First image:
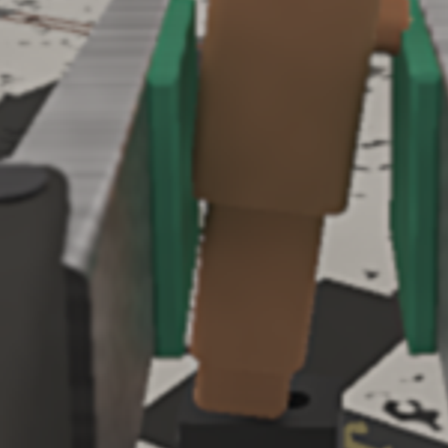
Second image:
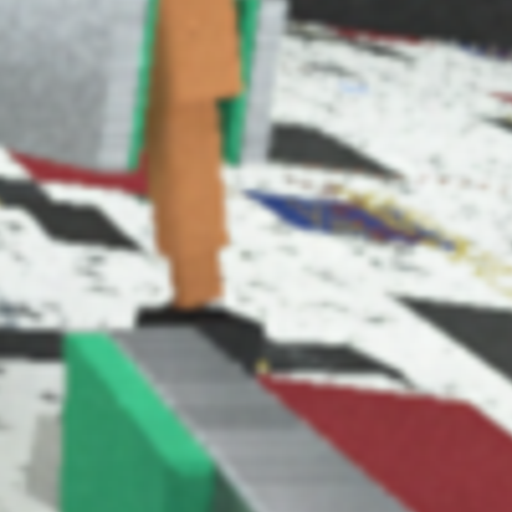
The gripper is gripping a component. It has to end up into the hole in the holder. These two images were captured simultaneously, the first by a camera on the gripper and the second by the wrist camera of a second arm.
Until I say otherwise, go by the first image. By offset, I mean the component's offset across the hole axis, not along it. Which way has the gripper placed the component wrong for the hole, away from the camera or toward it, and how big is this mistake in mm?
Toward the camera, 2.3 mm.

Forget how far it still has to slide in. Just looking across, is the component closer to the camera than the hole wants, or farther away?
closer

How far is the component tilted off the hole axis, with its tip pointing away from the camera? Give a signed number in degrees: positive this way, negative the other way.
14

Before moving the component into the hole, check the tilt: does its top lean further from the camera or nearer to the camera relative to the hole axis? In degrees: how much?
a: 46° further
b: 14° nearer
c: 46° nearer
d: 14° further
b

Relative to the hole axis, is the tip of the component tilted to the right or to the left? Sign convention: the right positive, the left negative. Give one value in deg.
-7

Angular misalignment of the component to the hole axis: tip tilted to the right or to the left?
left

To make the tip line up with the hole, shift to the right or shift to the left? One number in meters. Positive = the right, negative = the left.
0.0022

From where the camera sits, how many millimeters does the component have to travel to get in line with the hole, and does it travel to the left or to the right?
2.2 mm, to the right

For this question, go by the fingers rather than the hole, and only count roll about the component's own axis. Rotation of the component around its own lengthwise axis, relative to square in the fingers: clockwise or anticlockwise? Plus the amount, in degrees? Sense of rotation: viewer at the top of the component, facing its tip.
3° clockwise

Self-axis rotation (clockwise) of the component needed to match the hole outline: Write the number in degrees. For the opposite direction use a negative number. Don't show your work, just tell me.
4

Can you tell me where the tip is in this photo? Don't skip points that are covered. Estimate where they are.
(239, 404)

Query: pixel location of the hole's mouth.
(262, 398)

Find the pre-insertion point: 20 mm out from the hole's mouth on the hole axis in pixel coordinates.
(257, 207)

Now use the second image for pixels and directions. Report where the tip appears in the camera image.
(198, 302)

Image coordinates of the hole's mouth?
(201, 314)

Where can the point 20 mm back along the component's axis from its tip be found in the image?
(183, 156)

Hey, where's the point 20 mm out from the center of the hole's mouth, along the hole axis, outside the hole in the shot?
(227, 169)

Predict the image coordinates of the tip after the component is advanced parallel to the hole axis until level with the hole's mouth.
(197, 309)

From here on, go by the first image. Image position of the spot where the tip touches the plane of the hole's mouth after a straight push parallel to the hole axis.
(240, 412)
